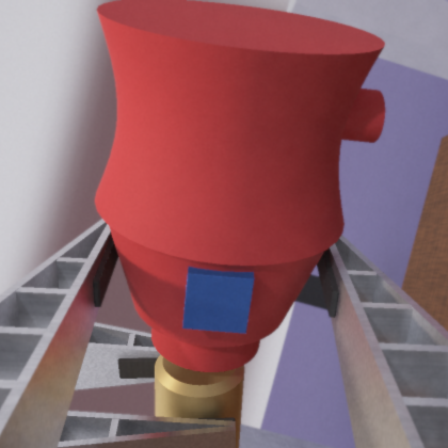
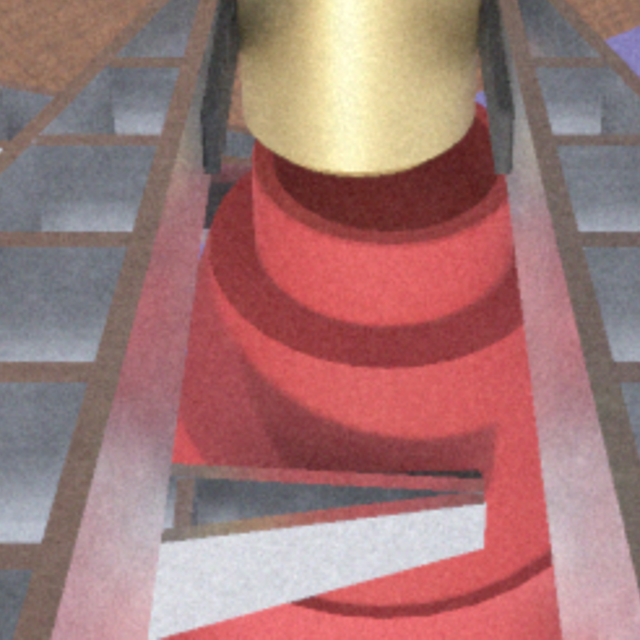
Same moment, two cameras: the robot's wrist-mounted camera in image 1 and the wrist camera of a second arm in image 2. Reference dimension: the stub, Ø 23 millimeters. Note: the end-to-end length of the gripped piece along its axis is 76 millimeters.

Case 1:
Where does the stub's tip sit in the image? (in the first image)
[200, 360]

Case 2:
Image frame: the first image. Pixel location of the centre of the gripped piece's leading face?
[205, 338]

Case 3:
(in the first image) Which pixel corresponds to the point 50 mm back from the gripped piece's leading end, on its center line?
[227, 150]

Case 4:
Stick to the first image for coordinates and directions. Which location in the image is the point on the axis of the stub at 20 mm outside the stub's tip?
[202, 293]

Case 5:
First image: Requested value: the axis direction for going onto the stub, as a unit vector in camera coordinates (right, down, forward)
[-0.05, 0.88, 0.47]

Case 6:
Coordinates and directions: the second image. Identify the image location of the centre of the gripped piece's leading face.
[386, 154]

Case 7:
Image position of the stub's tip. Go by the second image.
[358, 120]

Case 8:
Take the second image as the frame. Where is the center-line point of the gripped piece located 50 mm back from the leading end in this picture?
[377, 478]

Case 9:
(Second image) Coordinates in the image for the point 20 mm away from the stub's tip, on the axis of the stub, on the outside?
[359, 276]

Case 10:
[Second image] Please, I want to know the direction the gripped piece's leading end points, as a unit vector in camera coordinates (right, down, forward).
[0.01, -0.83, -0.56]

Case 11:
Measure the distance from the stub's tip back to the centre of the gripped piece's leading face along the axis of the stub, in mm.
5 mm

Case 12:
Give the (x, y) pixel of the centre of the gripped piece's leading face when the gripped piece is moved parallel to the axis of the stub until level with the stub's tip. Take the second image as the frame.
[386, 113]

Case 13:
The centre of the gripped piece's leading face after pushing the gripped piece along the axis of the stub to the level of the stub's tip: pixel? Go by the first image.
[205, 354]

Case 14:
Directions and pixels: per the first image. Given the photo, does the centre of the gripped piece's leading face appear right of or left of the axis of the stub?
right

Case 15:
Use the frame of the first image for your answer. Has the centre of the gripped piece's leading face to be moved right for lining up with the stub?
no

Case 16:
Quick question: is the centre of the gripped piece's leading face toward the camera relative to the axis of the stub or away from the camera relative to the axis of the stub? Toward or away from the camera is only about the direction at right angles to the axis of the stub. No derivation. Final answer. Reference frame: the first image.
away

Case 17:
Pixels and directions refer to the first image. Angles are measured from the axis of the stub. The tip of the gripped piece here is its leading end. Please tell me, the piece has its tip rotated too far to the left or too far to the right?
Too far to the left.

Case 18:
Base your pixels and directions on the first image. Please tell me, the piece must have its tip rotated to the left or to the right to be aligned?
To the right.
